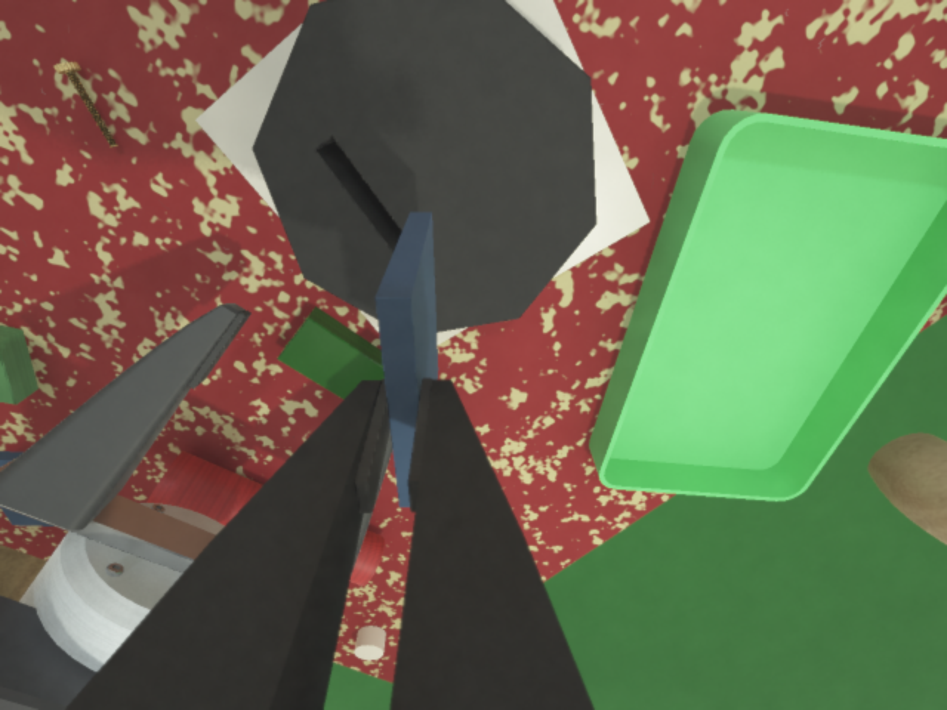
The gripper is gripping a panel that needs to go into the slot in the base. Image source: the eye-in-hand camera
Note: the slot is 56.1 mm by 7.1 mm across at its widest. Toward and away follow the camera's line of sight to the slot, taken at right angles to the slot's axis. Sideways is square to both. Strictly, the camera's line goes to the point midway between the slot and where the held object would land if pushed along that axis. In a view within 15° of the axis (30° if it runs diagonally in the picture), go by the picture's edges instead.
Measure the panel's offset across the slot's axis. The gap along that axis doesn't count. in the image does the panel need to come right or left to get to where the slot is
left
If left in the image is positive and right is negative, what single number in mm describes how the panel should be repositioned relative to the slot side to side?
+23.2 mm
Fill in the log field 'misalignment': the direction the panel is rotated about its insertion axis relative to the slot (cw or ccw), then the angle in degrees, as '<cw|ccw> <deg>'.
cw 33
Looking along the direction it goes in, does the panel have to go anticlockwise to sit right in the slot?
Yes
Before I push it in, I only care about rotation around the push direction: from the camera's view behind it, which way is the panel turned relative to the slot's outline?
Clockwise
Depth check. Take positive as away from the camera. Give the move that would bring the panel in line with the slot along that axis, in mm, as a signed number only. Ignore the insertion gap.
-12.0
